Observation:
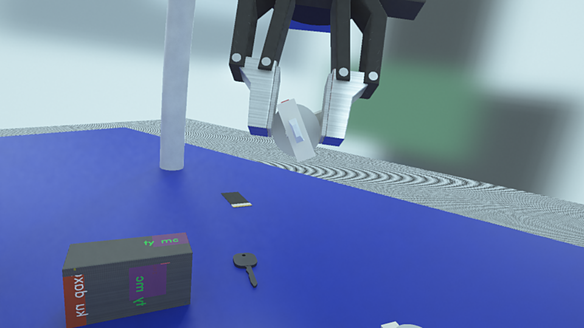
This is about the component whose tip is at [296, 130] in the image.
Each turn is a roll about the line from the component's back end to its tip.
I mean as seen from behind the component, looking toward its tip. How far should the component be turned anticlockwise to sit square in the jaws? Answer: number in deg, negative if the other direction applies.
28
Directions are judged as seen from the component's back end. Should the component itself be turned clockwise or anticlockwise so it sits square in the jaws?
Anticlockwise
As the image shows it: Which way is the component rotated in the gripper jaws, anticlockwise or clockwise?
Anticlockwise
